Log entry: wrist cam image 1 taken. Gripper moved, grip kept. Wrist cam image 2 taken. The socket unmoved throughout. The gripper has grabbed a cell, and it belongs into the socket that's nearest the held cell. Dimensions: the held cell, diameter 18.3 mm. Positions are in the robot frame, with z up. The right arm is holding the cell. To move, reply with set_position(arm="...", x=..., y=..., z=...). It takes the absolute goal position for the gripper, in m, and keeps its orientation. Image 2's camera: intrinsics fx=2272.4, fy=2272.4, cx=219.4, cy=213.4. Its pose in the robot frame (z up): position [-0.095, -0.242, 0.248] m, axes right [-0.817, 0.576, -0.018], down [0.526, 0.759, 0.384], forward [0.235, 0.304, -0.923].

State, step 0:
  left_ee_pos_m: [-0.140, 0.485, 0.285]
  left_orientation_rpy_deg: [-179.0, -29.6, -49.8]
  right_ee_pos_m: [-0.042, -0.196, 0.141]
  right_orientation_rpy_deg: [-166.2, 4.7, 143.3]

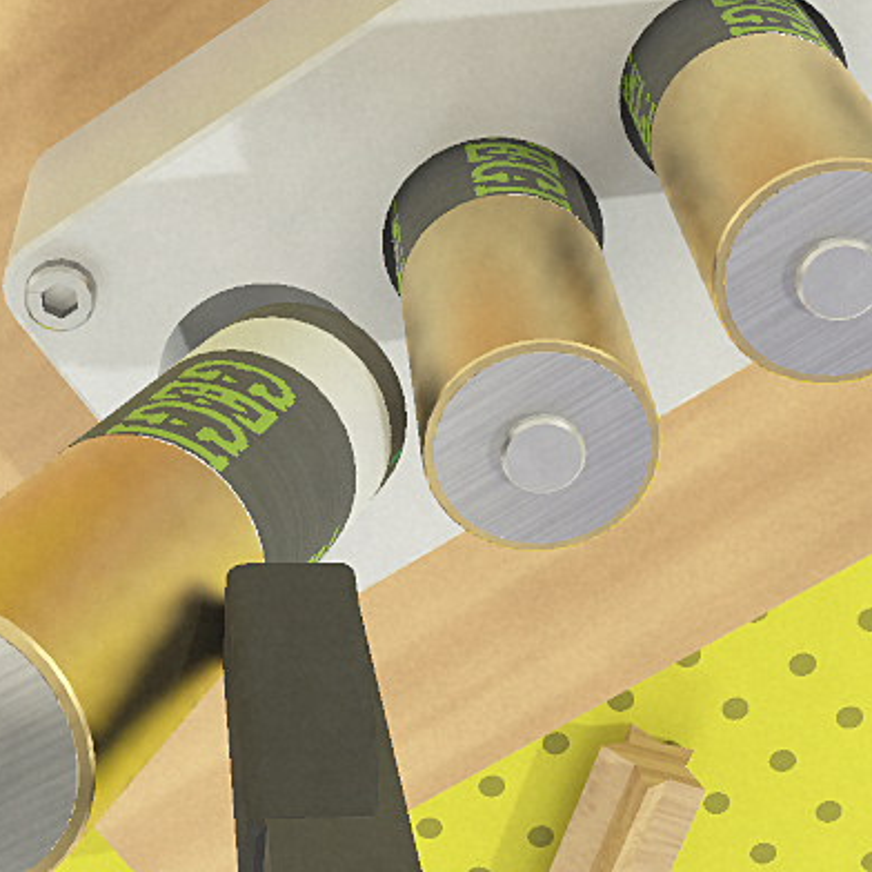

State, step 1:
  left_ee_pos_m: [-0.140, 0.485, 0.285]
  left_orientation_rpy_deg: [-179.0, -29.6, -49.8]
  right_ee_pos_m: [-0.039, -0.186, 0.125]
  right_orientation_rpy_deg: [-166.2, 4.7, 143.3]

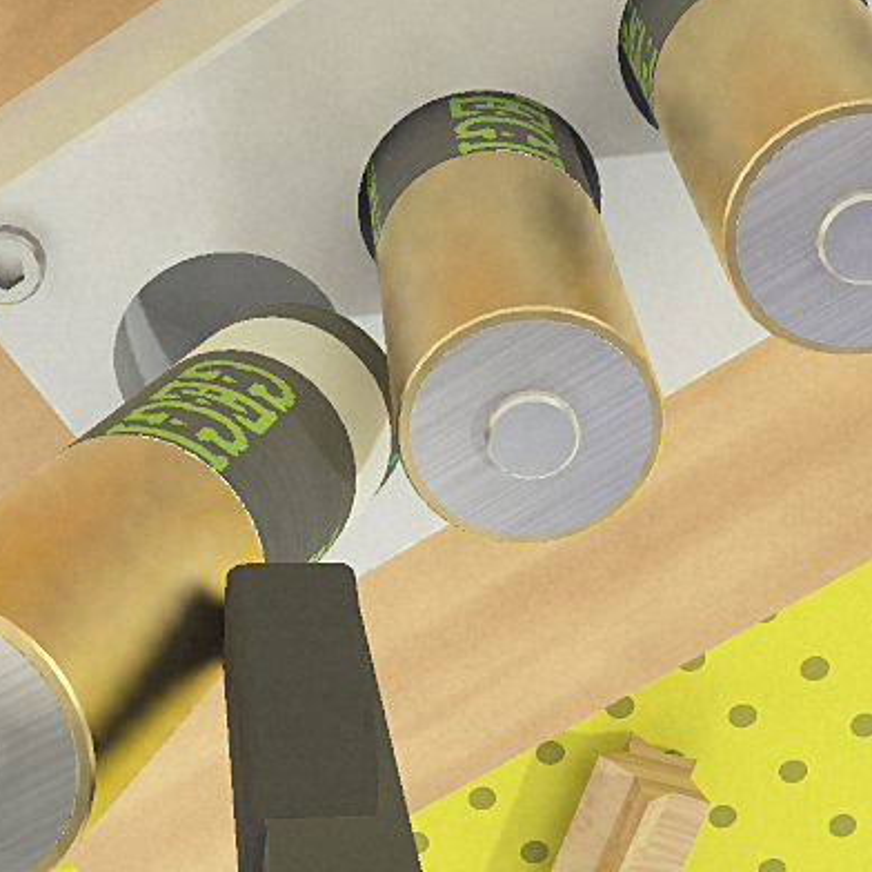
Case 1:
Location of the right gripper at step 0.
[-0.042, -0.196, 0.141]
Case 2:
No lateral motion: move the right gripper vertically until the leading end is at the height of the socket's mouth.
set_position(arm="right", x=-0.039, y=-0.186, z=0.113)
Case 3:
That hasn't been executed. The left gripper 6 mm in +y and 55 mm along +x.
set_position(arm="left", x=-0.085, y=0.491, z=0.285)
